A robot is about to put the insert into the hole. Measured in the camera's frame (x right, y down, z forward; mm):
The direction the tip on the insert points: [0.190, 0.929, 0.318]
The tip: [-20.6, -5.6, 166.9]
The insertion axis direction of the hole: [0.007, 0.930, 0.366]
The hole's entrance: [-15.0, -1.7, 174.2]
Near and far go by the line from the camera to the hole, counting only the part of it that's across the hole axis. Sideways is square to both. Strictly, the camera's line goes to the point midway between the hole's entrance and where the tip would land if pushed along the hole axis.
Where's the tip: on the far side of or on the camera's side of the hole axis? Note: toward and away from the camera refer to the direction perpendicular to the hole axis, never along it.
Camera's side
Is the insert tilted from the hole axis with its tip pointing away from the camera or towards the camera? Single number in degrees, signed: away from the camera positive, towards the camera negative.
-4
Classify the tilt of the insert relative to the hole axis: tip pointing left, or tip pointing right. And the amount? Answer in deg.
Right, 10°
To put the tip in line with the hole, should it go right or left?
Right
